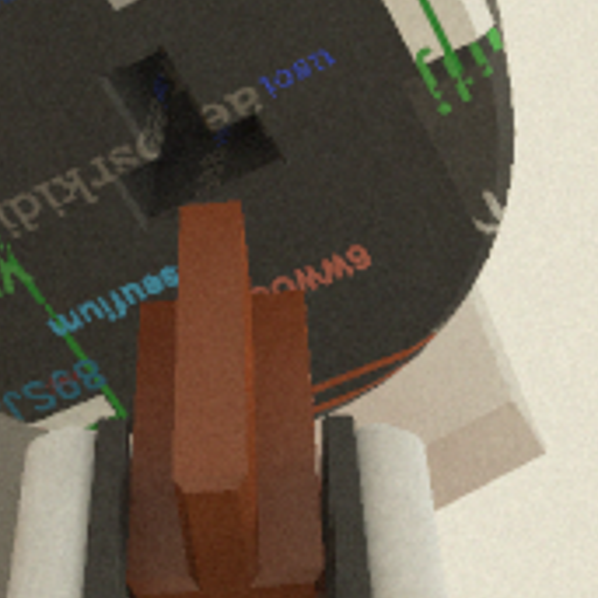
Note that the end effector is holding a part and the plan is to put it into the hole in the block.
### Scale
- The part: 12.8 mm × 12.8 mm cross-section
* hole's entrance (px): (173, 131)
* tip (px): (218, 267)
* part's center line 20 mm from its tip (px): (220, 440)
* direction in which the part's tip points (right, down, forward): [-0.01, -0.64, 0.76]
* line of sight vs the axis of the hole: 28°
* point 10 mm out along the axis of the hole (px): (160, 188)
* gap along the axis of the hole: 1.83 cm
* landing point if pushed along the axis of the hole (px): (235, 155)
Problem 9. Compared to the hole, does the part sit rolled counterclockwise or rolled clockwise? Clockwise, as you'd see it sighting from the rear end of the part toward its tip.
clockwise
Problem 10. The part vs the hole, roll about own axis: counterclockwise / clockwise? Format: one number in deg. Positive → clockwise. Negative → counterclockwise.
+24
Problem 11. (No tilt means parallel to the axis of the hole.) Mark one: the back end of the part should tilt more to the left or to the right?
left
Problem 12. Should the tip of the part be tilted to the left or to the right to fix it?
The tip should be tilted to the right.
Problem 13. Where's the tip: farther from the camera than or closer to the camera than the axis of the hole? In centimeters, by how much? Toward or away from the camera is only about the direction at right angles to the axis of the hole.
0.11 cm farther
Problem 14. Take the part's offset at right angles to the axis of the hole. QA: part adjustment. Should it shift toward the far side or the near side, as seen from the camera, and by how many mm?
Near side, 1.1 mm
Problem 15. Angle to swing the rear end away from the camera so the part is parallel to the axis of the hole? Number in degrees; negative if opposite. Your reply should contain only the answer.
-3
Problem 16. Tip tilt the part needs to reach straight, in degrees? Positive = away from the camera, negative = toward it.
+3°
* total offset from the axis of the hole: 0.58 cm
